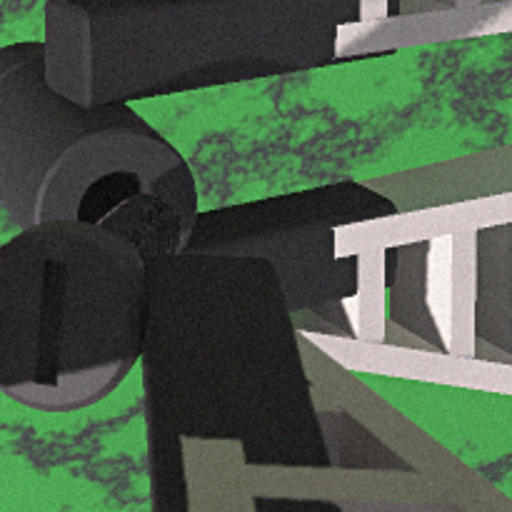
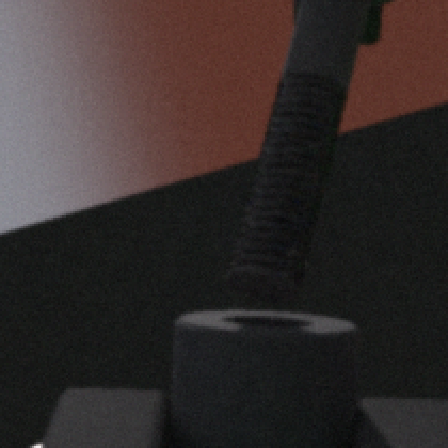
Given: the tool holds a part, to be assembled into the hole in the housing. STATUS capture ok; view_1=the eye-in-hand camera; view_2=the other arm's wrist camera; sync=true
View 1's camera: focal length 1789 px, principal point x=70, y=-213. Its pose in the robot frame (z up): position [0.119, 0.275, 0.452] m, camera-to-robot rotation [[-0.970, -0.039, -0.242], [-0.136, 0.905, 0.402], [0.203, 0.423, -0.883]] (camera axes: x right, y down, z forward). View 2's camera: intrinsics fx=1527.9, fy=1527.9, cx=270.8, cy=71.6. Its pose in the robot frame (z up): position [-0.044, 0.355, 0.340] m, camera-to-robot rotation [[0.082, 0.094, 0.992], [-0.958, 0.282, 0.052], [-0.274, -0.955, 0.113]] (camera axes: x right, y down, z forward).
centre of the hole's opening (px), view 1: x=118, y=212
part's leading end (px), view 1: x=147, y=228
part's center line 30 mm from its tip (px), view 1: x=70, y=304
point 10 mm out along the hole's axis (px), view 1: x=157, y=255
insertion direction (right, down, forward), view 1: [-0.28, -0.11, 0.95]
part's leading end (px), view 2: x=261, y=287
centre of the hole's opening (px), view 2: x=267, y=321
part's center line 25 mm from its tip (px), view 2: x=330, y=25
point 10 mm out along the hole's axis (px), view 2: x=273, y=193
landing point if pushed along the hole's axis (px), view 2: x=259, y=323
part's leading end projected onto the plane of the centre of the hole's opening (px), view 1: x=136, y=217

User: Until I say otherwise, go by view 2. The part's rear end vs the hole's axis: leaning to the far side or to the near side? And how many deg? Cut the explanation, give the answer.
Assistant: far side, 29 deg

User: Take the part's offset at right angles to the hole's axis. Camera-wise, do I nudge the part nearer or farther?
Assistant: farther

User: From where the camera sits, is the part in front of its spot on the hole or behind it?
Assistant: in front

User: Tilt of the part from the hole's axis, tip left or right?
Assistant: left

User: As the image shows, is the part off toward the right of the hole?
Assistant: No

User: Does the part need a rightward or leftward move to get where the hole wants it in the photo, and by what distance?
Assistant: Rightward, 0.6 mm
